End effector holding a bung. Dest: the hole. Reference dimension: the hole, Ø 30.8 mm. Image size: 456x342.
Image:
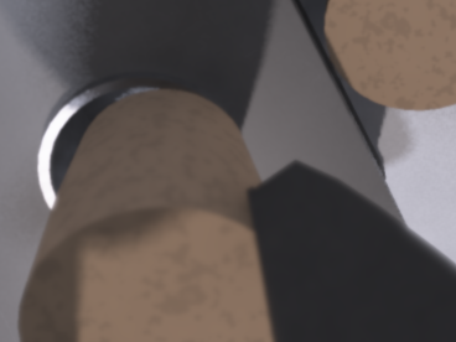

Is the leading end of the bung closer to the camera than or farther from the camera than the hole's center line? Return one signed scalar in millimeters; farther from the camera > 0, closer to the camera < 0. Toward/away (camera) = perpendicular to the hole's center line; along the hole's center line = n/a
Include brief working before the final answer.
Leading end at [163, 165], hole at [142, 171]
Gap along the axis ≈ 5.9 mm
Pushed straight in, it lands at [163, 147]
Its miss has a component of 25.1 px closer to the camera
Scale that way ≈ 5.3 px/mm
Offset = 25.1 / 5.3 = 4.7 mm
=> -4.7
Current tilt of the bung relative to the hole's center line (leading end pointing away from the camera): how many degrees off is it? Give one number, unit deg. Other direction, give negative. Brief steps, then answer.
Leading end at [163, 165]
30 mm back along its center line: [162, 296]
If it were straight, that would be at [158, 294]
The difference has a component of 1.7 px farther from the camera
At about 6.76 px/mm, that's 1.7 / 6.76 = 0.3 mm
Its rear end leans asin(0.3 / 30) = 1° that way, so its leading end points closer to the camera
=> -1
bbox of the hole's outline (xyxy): [49, 87, 234, 248]
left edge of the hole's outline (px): [48, 167]
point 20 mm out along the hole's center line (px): [136, 245]
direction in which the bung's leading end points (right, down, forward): [-0.06, -0.37, 0.93]
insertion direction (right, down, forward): [-0.04, -0.36, 0.93]
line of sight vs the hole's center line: 31°
